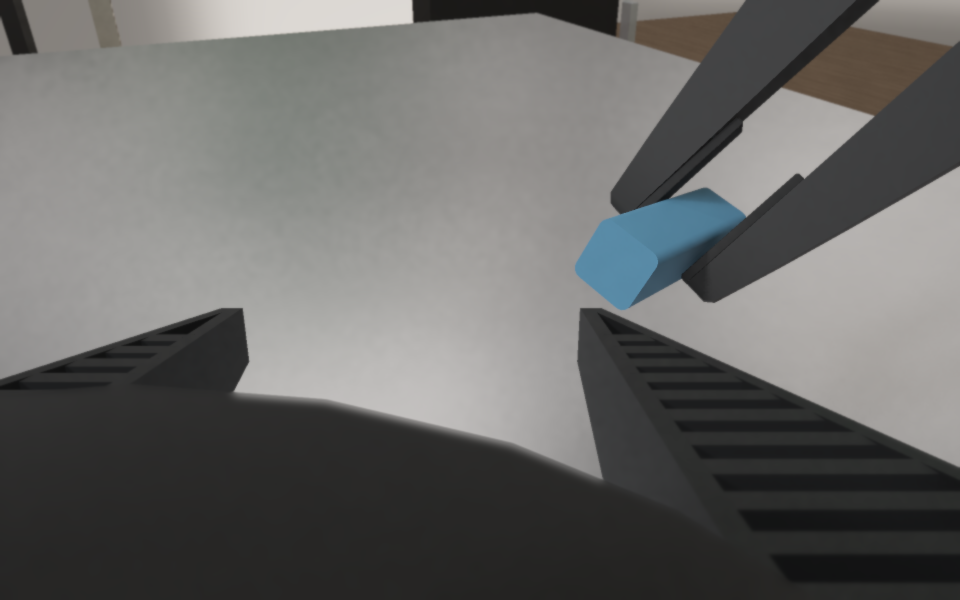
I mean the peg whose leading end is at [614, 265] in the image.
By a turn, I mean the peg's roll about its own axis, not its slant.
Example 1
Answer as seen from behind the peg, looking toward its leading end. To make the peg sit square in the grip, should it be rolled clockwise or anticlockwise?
Anticlockwise
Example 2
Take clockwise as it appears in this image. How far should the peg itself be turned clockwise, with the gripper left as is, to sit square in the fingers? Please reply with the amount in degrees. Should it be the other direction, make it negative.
+9
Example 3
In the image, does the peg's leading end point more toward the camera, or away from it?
Toward
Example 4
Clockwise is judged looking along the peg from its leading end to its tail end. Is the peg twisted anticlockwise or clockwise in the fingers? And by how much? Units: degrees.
9 degrees anticlockwise
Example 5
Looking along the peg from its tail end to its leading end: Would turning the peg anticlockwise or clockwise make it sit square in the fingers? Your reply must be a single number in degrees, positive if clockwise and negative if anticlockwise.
-9
